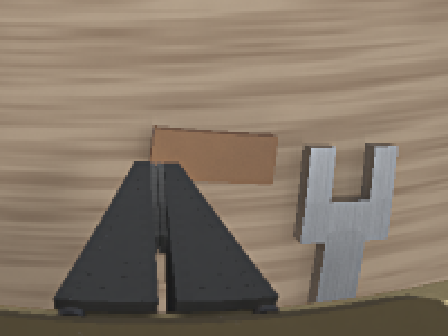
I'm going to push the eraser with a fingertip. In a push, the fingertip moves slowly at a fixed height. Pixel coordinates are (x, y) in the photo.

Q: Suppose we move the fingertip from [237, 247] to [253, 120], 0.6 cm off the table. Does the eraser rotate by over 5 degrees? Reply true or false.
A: true
